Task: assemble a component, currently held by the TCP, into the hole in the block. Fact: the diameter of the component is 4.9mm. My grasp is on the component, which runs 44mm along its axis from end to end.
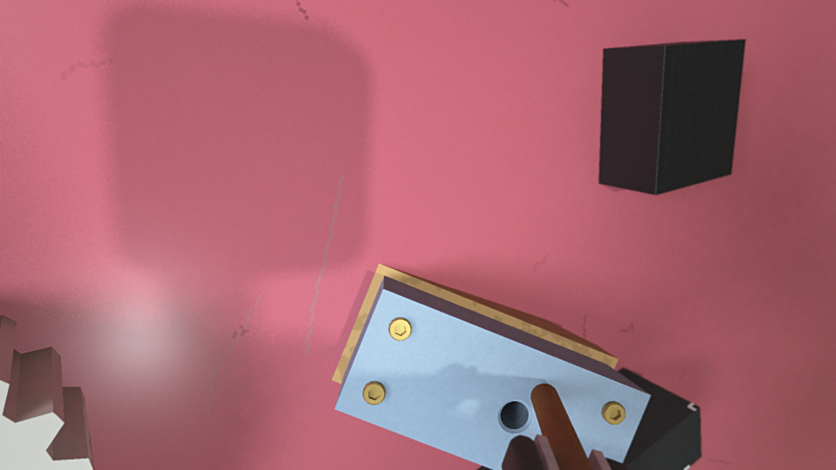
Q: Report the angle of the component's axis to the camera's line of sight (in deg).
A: 20.0°

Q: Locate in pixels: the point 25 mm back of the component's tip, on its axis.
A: [567, 457]

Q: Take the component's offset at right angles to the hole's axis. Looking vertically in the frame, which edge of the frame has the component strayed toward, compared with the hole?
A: The top edge

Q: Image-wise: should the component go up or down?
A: Down

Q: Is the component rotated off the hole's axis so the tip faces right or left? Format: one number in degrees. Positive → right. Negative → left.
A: 7.8

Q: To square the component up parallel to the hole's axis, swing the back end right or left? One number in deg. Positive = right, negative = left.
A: 7.8

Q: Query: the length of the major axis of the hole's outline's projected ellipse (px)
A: 29 px

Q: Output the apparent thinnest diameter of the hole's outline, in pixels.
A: 28 px

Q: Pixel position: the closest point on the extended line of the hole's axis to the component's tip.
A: [517, 420]

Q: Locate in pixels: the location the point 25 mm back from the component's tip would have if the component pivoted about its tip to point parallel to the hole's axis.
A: [593, 454]

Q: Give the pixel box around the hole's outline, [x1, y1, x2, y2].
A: [500, 402, 529, 430]

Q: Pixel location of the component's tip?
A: [544, 396]

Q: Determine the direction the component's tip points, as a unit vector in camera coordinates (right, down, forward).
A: [0.09, -0.06, 0.99]

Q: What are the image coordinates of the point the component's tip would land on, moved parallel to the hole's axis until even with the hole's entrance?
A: [540, 392]

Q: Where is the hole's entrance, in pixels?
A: [515, 416]
